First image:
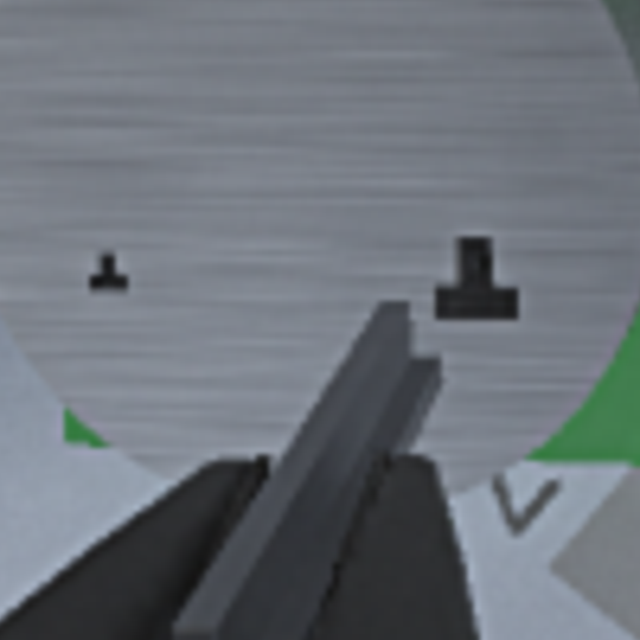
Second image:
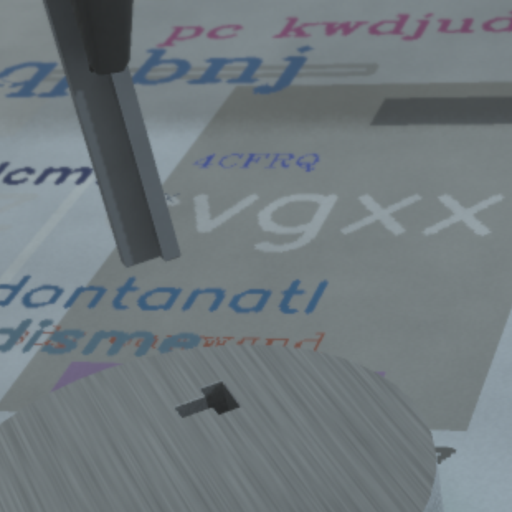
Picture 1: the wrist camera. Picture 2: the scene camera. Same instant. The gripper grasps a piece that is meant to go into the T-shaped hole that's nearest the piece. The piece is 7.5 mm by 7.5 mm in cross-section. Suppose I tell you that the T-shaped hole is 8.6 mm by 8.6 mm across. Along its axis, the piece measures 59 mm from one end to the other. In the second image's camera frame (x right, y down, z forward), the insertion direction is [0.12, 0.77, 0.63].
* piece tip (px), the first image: (398, 340)
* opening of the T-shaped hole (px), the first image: (474, 279)
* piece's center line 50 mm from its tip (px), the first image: (243, 614)
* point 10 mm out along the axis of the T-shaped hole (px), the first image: (447, 311)
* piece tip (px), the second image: (149, 257)
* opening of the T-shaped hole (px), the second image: (204, 402)
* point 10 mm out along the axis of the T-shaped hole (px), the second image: (190, 347)
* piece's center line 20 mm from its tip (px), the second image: (109, 121)
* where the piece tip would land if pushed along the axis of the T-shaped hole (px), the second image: (187, 407)
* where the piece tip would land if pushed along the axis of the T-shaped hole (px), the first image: (475, 254)

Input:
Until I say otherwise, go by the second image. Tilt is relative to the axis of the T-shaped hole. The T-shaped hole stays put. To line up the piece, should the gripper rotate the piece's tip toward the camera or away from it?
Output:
Rotate the tip 6.4° away from the camera.

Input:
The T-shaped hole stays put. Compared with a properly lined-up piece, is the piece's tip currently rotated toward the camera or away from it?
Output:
The tip is rotated 6.4° toward the camera.

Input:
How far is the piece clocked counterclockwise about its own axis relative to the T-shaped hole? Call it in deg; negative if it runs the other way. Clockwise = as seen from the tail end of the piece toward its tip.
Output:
0.4

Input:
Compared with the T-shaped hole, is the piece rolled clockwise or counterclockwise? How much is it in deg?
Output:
counterclockwise, 0.4 degrees

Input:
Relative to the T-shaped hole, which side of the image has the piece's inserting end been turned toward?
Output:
Right

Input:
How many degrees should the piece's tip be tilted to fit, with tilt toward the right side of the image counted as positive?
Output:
-1.7°
